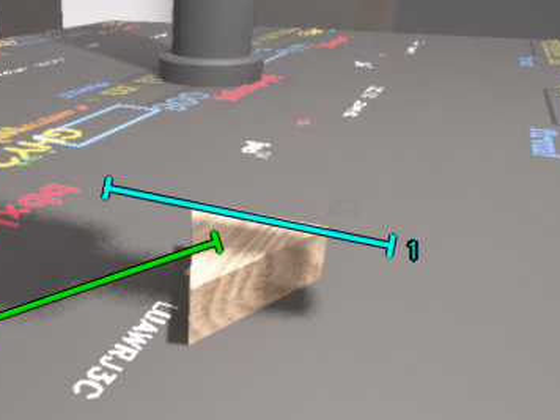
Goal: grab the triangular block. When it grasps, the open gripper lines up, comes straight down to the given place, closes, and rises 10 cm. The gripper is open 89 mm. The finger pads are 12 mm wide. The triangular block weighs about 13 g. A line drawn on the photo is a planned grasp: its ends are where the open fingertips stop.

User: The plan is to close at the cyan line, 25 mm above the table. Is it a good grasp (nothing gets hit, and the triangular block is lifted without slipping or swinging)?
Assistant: No
